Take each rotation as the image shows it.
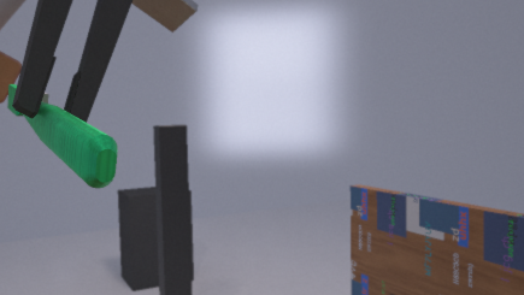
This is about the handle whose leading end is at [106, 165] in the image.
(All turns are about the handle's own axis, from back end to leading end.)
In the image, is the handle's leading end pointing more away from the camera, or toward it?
toward
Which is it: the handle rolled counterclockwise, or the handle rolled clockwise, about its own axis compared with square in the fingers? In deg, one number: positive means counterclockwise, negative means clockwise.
24.2
